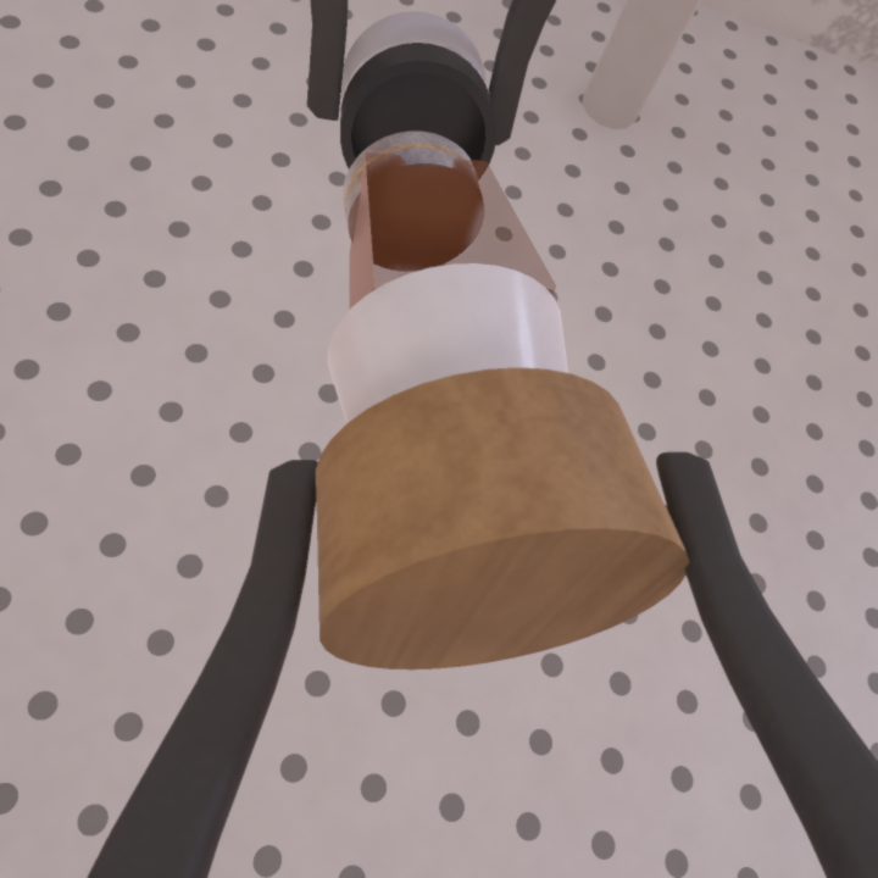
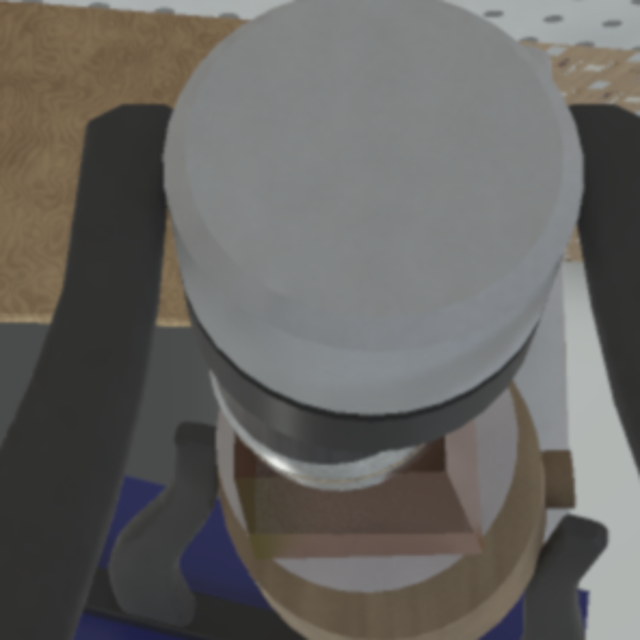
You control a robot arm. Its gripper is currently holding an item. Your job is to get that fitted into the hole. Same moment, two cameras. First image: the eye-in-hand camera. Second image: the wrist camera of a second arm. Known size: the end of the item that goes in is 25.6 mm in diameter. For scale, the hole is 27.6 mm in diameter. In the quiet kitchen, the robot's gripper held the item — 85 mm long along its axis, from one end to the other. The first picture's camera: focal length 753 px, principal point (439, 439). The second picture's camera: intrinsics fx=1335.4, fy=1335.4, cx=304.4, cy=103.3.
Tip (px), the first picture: (409, 186)
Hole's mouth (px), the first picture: (418, 140)
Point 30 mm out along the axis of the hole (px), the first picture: (427, 228)
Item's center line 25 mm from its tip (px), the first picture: (430, 282)
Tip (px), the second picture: (330, 343)
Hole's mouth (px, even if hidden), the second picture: (362, 278)
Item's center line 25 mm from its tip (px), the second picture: (353, 403)
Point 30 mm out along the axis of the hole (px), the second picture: (352, 396)
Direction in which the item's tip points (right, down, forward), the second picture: [-0.13, -0.44, -0.89]
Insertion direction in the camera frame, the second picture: [0.00, -0.54, -0.84]
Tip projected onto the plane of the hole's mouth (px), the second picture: (333, 273)
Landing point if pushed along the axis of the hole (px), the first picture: (405, 141)
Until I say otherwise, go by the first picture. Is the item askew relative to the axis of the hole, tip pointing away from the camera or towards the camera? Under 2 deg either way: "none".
Towards
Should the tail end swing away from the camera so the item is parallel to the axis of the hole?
No
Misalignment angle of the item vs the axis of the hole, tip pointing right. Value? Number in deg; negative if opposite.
-6
